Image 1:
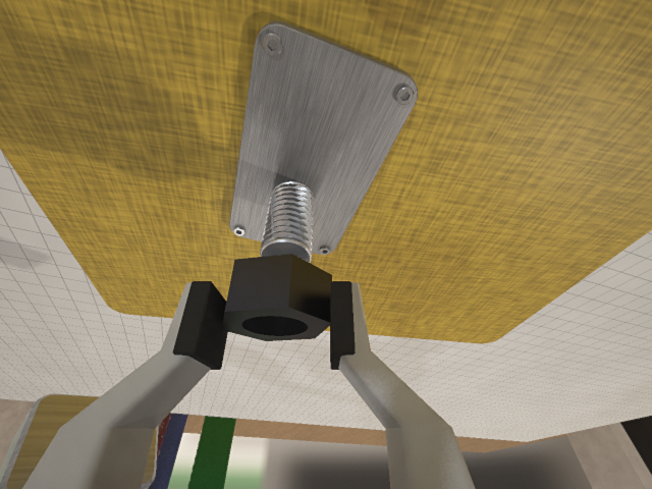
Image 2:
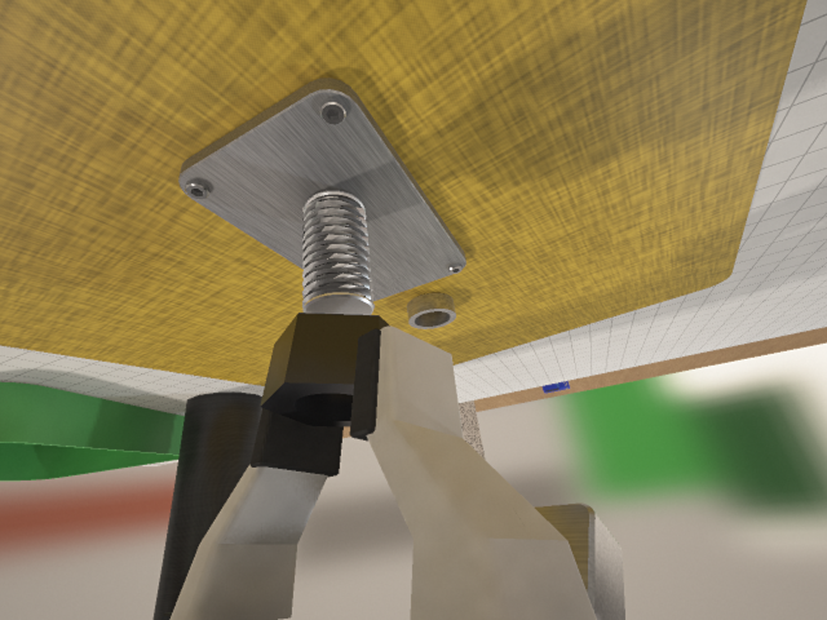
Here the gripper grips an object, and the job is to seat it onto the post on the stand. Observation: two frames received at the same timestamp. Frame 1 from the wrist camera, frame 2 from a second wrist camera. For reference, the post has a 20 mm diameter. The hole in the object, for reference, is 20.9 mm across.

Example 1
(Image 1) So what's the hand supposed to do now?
Swing the object's rear end 10° towards the camera, pivoting on its leading end. Shift the object 1.2 mm right and 0.6 mm away from the camera. Then slide it straight on.
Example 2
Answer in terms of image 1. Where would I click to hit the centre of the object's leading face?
x=279, y=278
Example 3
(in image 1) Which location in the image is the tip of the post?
x=285, y=258
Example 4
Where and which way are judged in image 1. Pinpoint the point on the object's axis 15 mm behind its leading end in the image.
x=275, y=320
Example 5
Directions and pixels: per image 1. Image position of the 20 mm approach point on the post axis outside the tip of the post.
x=280, y=304
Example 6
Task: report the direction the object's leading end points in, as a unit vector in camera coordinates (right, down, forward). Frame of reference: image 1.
[0.00, -0.84, 0.54]
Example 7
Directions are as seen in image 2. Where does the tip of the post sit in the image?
x=339, y=312
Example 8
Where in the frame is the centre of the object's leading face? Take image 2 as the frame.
x=345, y=345
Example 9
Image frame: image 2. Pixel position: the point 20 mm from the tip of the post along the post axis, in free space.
x=342, y=383
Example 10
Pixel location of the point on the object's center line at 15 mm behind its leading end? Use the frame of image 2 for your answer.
x=339, y=400
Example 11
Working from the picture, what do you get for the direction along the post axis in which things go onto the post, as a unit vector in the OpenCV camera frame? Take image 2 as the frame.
[-0.12, -0.90, 0.43]
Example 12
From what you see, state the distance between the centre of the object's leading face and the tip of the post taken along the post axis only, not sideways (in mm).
10.0 mm
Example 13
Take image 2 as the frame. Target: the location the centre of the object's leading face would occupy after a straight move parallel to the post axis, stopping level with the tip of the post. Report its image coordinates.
x=343, y=311
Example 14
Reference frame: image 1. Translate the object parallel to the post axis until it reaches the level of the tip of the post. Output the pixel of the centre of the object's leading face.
x=282, y=257
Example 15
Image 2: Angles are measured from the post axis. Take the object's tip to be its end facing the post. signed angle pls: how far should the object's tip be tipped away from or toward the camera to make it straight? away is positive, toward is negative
-6°
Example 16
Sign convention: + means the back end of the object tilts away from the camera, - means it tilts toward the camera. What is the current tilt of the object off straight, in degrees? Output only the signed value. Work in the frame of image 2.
-6
